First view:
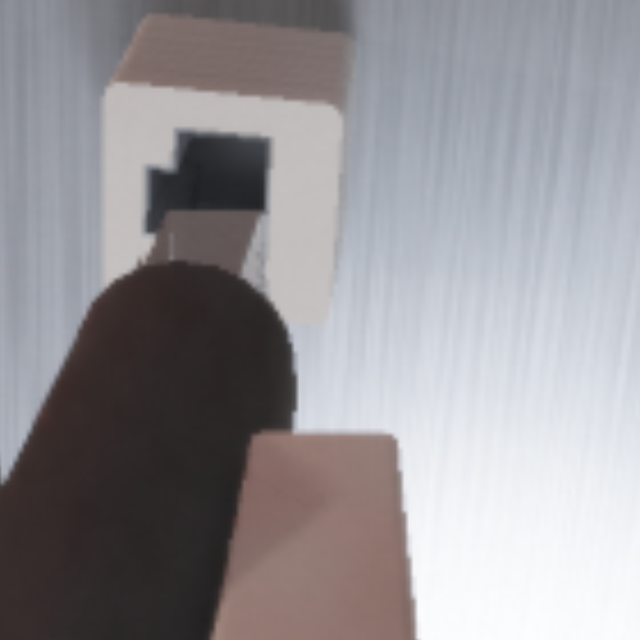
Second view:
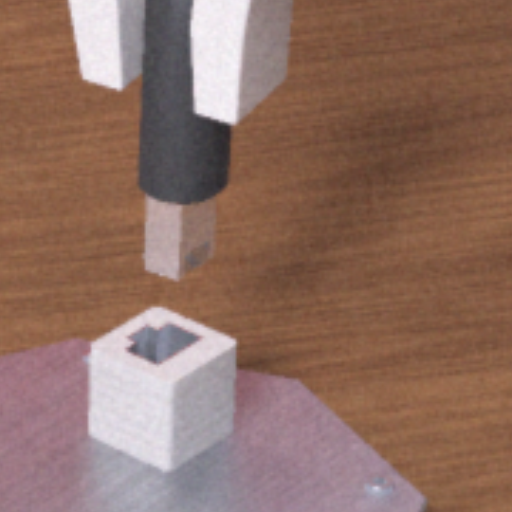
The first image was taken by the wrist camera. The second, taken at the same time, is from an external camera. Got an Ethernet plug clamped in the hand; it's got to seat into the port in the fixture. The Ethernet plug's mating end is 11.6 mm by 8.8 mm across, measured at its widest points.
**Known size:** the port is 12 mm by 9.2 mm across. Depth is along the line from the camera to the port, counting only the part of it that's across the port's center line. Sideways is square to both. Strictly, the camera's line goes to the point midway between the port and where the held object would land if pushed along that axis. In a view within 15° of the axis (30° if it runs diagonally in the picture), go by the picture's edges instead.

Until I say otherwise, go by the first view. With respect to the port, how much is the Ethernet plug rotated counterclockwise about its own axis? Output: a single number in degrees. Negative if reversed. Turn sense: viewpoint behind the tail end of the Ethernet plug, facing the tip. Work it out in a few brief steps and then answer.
Across its tip, its midline runs from (160, 285) to (282, 285)
Matched to the port, that would run from (159, 279) to (282, 292)
So it's rolled about 7° counterclockwise
Answer: 7

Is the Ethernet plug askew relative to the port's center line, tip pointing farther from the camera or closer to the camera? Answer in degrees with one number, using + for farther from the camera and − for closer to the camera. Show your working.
If it were straight, the Ethernet plug would be seen about 26° from end-on
It's seen about 24° from end-on
Its tail end leans 26 - 24 = 2° closer to the camera, so its tip points farther from the camera
Answer: 2

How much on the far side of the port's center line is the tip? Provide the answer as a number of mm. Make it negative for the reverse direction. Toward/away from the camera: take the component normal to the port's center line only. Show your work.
The first view: tip at (221, 285), port at (220, 207)
The second view: tip at (179, 263), port at (163, 343)
Let g be the gap along the axis, d the offset away from the first view's camera, and s the offset to the right in the first view
s ≈ 1.8 mm
In the first view it looks 5.3 mm out along the axis: 0.4 g + 0.91 d - 0.01 s = 5.3
In the second view it looks 13.7 mm out along the axis: 0.86 g - 0.32 d - 0.4 s = 13.7
Solving: g = 16.3 mm, d = -1.3 mm
Answer: -1.3

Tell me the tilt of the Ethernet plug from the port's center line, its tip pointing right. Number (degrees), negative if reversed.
1

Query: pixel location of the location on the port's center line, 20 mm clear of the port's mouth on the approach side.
(184, 317)

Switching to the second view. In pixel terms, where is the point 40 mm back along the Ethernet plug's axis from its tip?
(189, 49)

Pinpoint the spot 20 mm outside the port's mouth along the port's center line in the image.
(166, 242)

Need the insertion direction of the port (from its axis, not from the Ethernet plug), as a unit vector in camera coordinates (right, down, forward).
[0.02, 0.92, 0.40]

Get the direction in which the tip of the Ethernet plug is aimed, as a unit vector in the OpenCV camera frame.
[0.00, 0.93, 0.37]

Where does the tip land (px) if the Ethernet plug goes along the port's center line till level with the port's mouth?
(176, 346)

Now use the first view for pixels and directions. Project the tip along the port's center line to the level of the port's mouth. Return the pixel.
(246, 199)

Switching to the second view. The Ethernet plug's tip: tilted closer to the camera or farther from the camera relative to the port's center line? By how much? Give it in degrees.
Closer, 2°

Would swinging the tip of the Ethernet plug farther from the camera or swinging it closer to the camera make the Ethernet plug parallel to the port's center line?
Farther
